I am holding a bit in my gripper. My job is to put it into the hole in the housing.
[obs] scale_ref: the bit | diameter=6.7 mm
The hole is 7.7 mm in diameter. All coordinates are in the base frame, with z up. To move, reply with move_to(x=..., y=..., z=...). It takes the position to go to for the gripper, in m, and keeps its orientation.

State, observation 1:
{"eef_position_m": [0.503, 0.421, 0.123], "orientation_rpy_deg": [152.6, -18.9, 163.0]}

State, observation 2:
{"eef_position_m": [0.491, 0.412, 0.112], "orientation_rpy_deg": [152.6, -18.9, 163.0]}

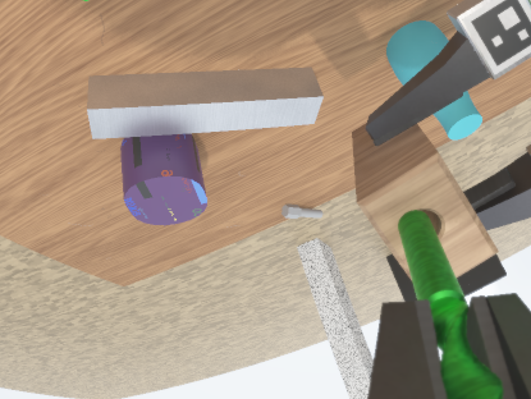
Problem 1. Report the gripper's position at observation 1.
[0.503, 0.421, 0.123]
